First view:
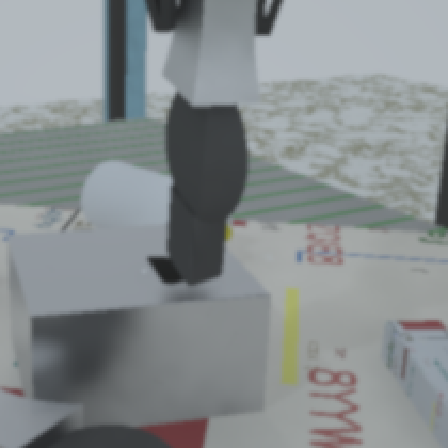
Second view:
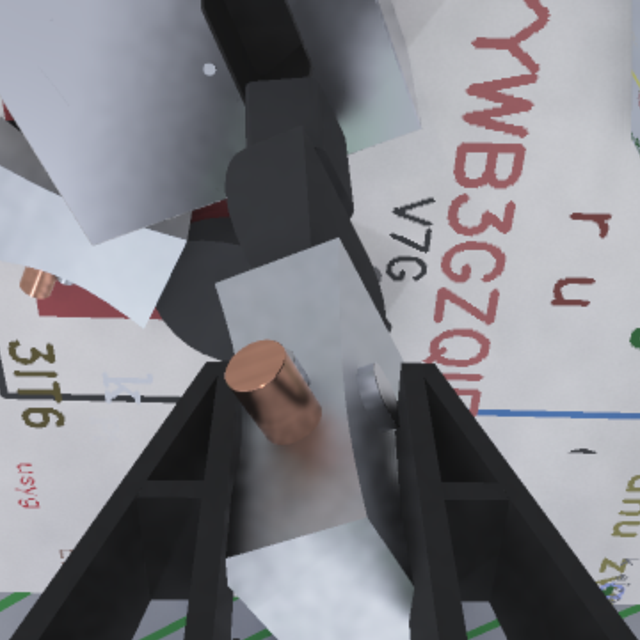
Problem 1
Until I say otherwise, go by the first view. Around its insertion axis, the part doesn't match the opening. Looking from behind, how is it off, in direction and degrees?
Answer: Counter-clockwise by 2°

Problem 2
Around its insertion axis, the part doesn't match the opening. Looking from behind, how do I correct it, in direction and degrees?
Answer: Clockwise by 2°

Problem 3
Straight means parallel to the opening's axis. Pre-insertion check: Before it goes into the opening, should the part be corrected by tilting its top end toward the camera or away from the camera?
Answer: Its top end should be tilted 7° away from the camera.

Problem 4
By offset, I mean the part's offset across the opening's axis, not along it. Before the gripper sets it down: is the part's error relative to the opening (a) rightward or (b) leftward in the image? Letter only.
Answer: a

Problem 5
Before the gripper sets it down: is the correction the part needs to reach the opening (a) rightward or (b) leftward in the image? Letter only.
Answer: b

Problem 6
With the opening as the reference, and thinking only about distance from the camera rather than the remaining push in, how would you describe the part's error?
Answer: Closer to the camera than the target

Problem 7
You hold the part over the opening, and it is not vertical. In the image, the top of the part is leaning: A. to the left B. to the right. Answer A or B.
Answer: B
